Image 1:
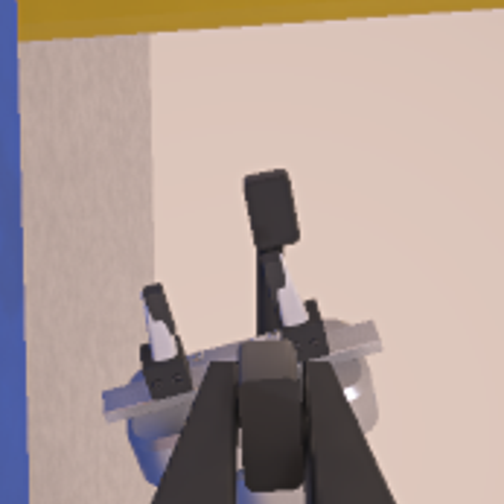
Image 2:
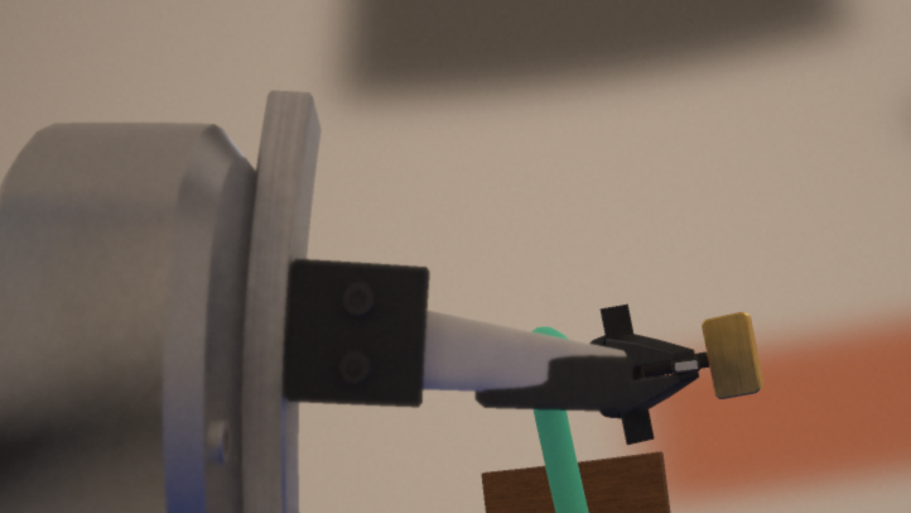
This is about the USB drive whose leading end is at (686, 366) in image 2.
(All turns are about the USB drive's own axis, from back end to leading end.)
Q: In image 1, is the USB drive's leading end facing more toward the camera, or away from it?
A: Away
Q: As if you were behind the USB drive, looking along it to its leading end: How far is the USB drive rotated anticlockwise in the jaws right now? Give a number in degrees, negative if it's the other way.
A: 4.0
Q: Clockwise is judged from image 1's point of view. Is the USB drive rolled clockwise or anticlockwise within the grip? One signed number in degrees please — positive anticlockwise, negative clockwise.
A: 4.0
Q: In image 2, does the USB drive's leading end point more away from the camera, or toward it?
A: Toward
